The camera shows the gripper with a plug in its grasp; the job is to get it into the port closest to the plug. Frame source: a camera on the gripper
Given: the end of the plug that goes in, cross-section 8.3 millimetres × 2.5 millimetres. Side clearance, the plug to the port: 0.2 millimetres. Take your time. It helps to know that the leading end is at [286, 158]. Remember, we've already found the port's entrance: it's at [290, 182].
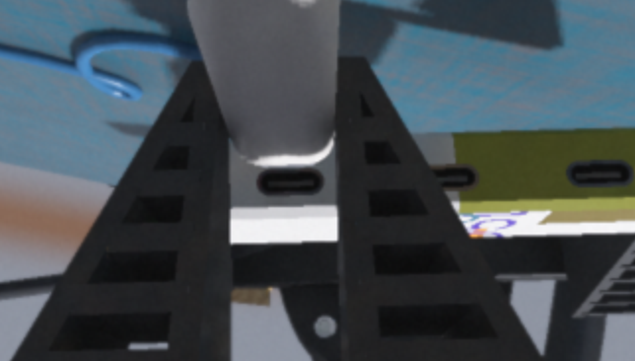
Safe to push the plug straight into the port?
Yes. It's lined up and straight, so guide it straight in.

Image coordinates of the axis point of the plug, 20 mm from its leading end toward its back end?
[276, 92]

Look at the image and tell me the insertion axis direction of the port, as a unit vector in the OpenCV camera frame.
[0.00, 0.33, 0.94]

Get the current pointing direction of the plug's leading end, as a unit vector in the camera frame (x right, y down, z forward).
[0.00, 0.33, 0.94]

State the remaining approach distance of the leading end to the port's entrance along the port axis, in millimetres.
10 mm

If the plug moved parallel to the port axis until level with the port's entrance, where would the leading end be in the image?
[289, 182]

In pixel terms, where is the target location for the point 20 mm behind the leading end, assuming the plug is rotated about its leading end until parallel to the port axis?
[276, 92]
